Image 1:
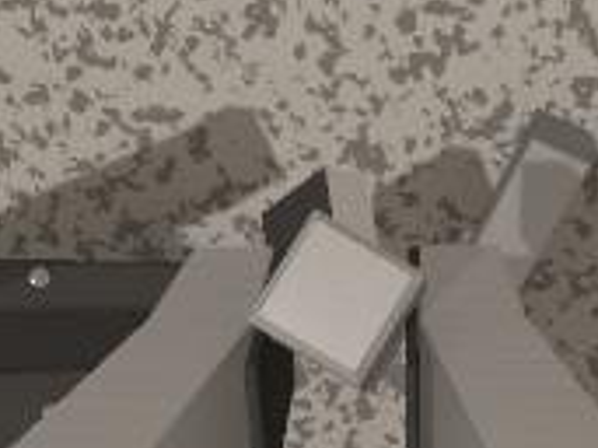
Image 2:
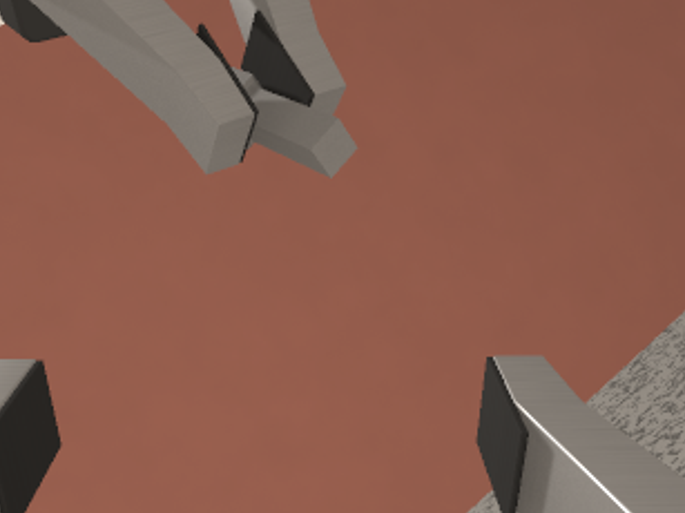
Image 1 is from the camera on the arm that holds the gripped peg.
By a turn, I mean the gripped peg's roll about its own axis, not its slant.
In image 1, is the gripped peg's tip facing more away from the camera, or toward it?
away

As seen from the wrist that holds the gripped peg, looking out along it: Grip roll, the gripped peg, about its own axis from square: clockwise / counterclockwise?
clockwise
